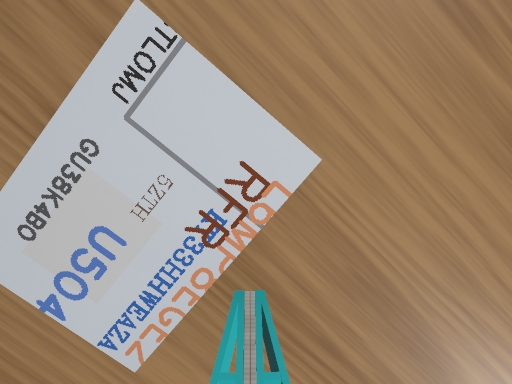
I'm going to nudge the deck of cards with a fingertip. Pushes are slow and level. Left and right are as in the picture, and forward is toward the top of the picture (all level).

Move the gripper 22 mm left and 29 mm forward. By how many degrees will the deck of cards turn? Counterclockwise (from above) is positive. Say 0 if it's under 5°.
0
